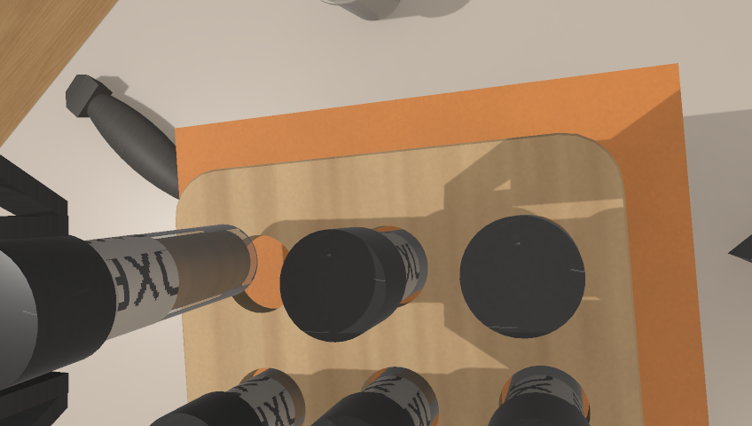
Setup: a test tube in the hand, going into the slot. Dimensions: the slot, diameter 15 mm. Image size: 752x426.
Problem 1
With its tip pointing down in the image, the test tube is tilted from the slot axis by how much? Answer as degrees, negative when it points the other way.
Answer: -2
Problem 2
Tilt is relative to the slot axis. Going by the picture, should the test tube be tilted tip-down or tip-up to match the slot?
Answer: tip-down
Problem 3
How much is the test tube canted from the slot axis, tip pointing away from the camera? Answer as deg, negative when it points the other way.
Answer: 0
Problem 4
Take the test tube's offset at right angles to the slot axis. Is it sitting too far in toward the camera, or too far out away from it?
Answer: Too far out away from it
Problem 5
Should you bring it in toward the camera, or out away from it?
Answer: In toward the camera
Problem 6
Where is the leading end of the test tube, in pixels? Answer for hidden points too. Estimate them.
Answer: (227, 259)
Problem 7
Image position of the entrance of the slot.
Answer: (259, 273)
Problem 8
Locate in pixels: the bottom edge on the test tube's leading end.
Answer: (233, 291)
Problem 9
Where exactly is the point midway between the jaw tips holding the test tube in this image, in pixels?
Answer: (46, 303)
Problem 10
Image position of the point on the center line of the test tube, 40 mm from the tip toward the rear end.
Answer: (64, 297)
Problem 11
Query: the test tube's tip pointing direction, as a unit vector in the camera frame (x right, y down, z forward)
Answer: [0.27, -0.04, 0.96]
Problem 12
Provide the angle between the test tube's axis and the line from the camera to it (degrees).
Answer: 29°
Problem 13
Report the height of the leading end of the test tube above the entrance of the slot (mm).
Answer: 9 mm
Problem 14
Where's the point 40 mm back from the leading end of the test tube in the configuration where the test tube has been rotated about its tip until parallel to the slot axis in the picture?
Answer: (60, 285)
